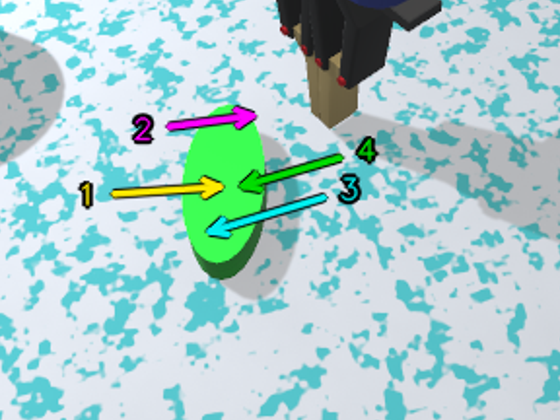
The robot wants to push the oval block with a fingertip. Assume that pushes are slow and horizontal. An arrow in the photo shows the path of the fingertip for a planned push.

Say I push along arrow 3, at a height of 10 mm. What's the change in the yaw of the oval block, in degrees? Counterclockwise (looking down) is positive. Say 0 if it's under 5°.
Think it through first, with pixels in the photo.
The push goes from [323, 197] to [210, 231].
In the photo, it goes mostly left.
The center of mass is at [225, 188].
The push's line passes below the center of mass.
Pushing left, below the center of mass, turns it clockwise.
Answer: -37
